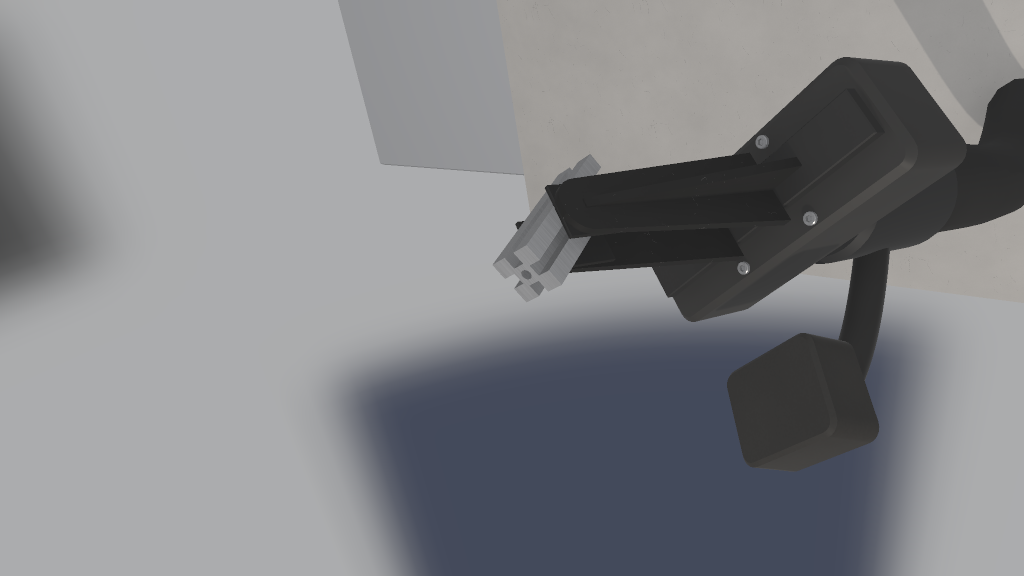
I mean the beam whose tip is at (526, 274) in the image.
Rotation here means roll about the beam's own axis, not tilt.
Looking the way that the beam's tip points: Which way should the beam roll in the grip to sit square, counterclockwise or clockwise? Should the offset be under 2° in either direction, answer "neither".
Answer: clockwise
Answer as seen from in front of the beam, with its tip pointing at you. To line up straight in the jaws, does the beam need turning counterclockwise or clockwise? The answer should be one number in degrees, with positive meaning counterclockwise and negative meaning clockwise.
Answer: 14.2
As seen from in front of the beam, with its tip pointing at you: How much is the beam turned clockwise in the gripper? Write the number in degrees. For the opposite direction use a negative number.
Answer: 14.2
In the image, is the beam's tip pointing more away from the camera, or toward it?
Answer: toward
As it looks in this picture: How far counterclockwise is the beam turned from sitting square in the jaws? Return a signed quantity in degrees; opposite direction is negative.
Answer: -14.2
